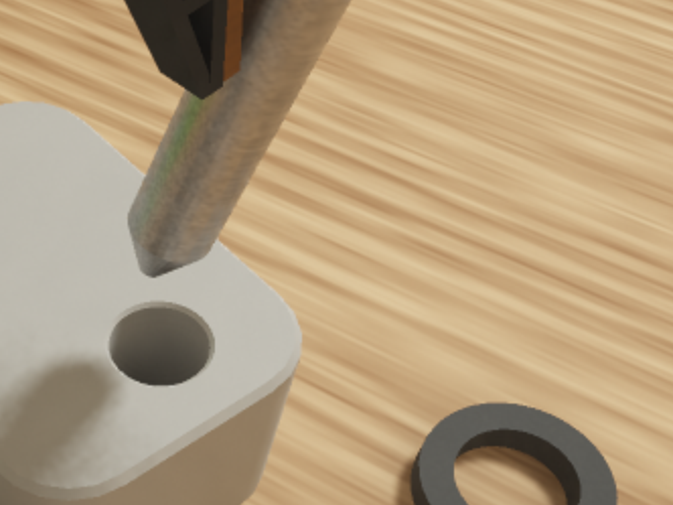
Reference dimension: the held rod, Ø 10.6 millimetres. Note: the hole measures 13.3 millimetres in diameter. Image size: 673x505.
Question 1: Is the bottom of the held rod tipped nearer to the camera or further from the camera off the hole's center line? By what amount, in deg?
5.2 degrees nearer

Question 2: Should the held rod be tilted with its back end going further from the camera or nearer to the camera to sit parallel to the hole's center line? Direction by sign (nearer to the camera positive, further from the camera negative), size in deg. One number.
5.2

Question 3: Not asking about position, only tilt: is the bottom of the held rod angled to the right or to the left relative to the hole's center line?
Left

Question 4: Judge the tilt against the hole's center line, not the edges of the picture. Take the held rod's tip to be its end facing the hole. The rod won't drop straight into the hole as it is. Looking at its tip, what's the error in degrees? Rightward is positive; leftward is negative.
-16.5°

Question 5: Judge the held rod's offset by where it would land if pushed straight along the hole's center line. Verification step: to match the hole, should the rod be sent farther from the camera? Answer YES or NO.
NO

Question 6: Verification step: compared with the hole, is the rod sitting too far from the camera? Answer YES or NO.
YES
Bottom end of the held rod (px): (150, 268)
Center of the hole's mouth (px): (159, 343)
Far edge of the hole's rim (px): (163, 304)
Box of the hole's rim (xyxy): [108, 304, 210, 383]
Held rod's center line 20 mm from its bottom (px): (218, 135)
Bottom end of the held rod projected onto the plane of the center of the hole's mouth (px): (143, 328)
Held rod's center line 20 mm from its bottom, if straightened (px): (164, 135)
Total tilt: 17.2 degrees
